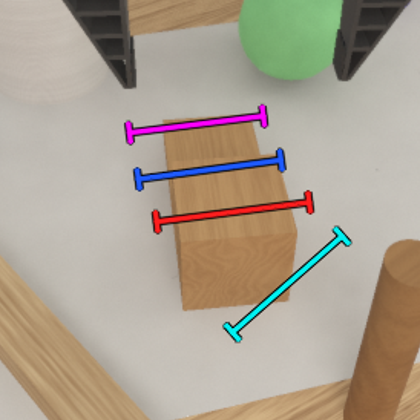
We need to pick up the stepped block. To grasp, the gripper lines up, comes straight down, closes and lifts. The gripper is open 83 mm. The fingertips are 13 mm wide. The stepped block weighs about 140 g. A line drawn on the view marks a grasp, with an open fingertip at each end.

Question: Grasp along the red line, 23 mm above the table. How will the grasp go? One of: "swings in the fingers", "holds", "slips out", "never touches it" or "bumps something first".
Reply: holds
